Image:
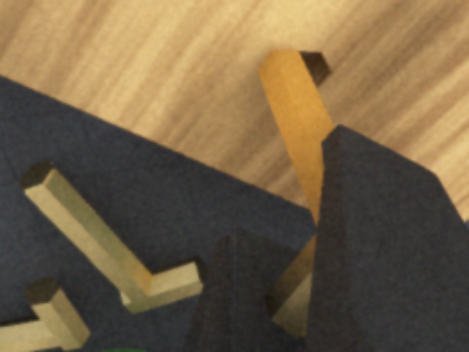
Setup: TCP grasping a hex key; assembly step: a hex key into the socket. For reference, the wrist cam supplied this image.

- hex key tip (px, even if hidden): [282, 68]
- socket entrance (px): [303, 72]
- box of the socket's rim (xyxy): [276, 52, 329, 92]
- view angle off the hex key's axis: 33°
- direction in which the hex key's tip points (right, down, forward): [-0.25, -0.66, 0.71]
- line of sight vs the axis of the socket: 39°

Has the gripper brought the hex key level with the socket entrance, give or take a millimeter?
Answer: yes
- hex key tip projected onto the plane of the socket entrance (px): [281, 65]

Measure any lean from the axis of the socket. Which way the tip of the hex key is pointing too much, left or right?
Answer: It points too much to the left.

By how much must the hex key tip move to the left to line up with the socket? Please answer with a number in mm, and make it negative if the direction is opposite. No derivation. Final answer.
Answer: -3.2

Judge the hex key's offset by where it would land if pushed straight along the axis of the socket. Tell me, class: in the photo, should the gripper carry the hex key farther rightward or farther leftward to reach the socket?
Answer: It should carry it farther rightward.

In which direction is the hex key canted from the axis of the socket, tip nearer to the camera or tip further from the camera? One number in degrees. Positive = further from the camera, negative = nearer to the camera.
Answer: 6

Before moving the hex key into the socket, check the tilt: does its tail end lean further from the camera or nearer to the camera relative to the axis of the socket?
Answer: nearer

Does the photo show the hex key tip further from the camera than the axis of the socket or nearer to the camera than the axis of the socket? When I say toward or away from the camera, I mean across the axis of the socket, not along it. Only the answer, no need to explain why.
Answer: nearer

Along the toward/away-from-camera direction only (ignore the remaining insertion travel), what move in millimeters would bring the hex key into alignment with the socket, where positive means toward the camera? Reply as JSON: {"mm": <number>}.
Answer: {"mm": -2.1}
